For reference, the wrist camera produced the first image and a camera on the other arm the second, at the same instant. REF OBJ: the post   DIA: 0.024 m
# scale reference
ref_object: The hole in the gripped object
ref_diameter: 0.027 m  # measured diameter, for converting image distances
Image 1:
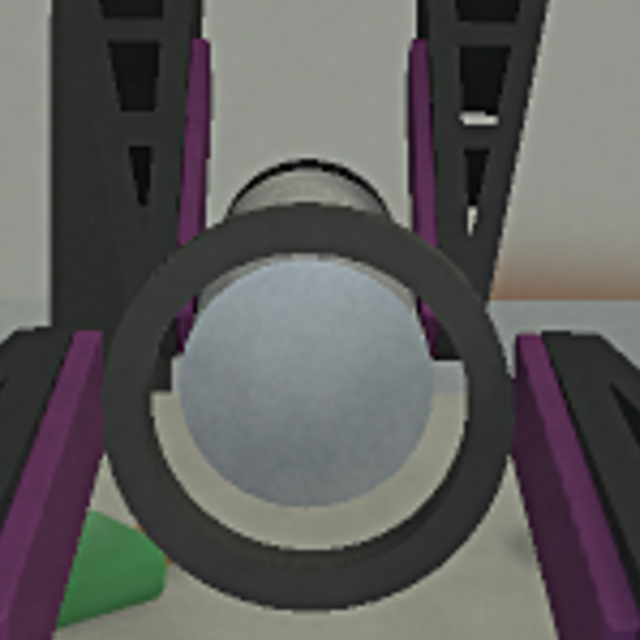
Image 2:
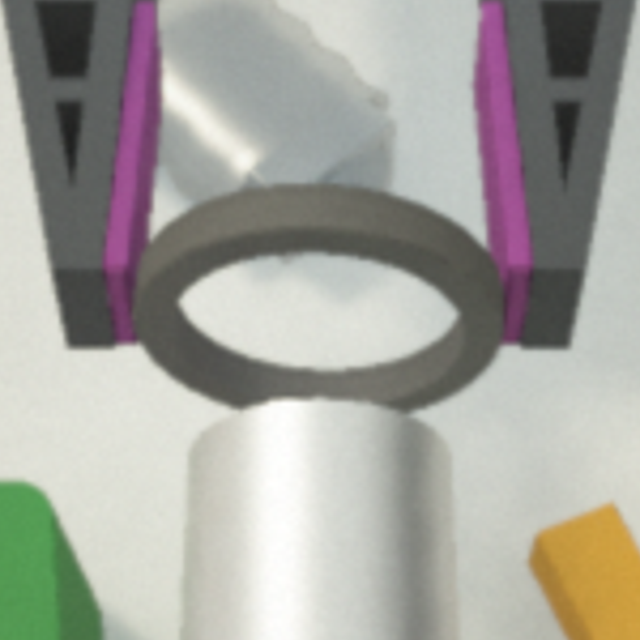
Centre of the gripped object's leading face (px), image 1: [308, 398]
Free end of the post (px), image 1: [306, 385]
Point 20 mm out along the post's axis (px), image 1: [305, 453]
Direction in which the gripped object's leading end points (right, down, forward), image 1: [0.05, -0.13, 0.99]
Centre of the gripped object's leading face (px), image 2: [317, 338]
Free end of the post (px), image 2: [319, 463]
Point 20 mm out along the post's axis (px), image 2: [319, 276]
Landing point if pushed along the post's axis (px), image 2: [317, 452]
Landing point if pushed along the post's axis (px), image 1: [308, 363]
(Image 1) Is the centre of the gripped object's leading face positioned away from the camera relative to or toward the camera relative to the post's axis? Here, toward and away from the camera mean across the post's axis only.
Toward
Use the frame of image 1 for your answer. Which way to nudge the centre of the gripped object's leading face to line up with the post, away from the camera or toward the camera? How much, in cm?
Away, 0.21 cm
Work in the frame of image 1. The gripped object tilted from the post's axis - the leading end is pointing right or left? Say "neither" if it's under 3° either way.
neither
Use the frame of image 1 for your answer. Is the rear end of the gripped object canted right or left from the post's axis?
Left
